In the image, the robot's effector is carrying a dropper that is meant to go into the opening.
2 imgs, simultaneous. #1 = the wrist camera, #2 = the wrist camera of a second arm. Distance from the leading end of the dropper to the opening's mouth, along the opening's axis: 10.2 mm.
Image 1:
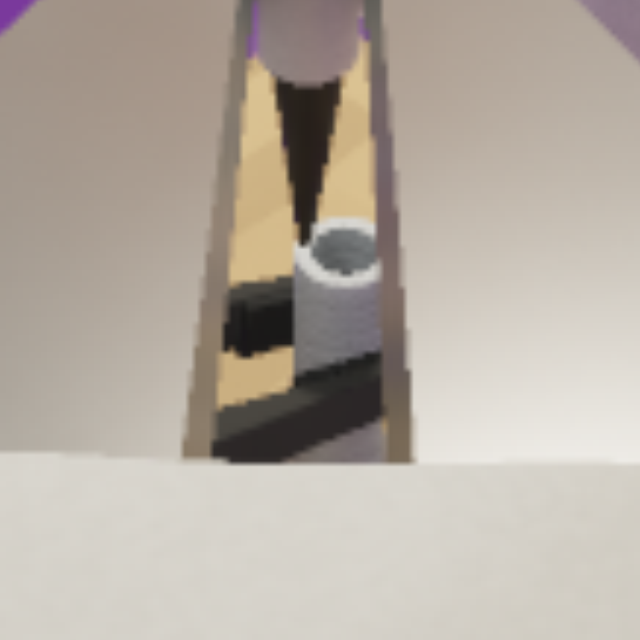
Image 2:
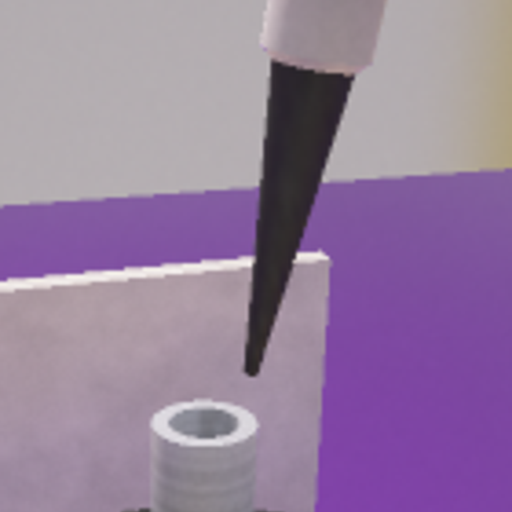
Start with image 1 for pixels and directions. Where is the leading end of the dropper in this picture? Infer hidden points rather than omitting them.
(304, 240)
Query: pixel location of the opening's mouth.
(345, 250)
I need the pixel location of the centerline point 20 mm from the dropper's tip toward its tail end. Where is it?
(307, 135)
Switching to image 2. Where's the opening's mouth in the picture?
(204, 422)
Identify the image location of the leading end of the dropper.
(250, 372)
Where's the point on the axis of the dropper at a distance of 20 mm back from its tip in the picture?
(286, 199)
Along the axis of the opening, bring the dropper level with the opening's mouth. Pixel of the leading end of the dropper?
(248, 456)
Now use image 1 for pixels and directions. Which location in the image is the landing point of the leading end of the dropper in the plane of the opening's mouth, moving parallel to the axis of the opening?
(303, 298)
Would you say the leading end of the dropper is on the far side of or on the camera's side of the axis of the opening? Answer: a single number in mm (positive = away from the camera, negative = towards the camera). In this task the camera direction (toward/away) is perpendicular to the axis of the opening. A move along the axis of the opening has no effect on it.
-8.7
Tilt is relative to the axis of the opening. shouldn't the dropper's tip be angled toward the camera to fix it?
yes
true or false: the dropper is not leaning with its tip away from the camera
false
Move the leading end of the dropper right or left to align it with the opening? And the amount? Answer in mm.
5.0 mm right
